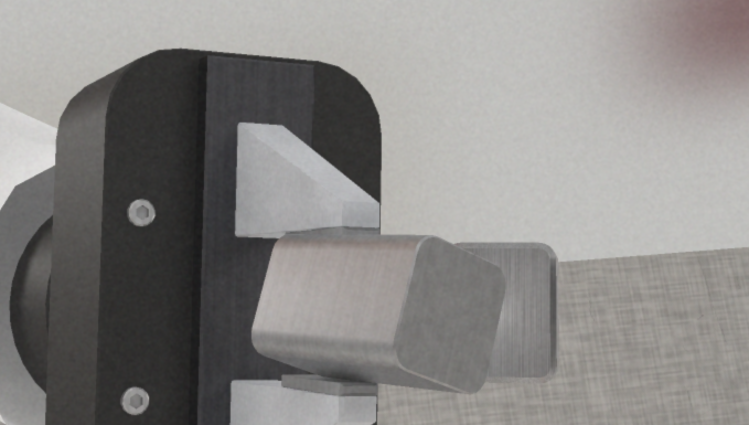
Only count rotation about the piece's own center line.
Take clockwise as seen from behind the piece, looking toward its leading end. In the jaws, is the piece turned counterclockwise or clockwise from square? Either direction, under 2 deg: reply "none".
Counterclockwise
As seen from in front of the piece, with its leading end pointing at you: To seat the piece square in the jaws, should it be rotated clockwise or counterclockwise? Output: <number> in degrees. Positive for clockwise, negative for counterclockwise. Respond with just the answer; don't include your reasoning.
-16
